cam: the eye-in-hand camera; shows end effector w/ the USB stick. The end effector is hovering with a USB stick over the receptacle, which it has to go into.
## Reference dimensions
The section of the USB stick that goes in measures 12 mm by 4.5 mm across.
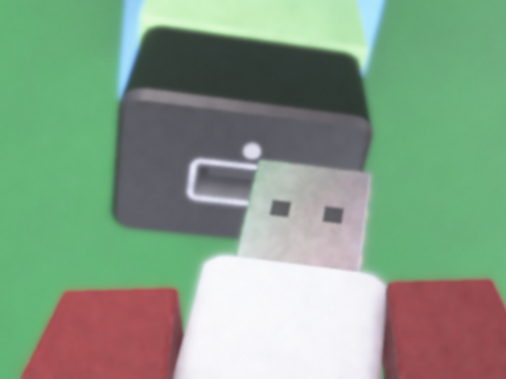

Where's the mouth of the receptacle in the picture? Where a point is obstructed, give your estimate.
[246, 184]
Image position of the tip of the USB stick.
[315, 176]
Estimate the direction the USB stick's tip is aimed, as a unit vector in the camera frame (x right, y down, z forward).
[0.11, -0.73, 0.67]
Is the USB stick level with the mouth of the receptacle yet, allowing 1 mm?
No
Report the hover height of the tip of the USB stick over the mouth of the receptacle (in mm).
10.6 mm
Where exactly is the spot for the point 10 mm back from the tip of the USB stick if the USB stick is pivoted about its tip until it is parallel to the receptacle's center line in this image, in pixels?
[319, 242]
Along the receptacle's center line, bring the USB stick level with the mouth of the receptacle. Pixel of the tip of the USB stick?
[311, 120]
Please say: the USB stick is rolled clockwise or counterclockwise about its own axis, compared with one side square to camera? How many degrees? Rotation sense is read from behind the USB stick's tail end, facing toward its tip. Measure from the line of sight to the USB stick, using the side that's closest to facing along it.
Counterclockwise, 6°
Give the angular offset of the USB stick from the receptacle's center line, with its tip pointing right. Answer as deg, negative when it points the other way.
+10
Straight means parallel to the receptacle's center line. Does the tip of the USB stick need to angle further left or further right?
Further left
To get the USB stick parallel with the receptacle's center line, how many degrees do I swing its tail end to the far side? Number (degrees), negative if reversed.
-18
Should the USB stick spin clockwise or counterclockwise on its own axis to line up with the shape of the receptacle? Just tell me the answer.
Clockwise
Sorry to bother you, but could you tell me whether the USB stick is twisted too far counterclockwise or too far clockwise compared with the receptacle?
Counterclockwise
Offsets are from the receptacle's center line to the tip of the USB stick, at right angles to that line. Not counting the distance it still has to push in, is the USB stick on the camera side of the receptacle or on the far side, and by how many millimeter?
On the camera side, 9.6 mm.
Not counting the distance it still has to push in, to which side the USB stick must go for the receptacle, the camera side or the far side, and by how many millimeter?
To the far side, 9.6 mm.
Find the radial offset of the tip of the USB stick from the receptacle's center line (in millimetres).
12.4 mm
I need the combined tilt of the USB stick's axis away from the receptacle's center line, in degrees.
21°
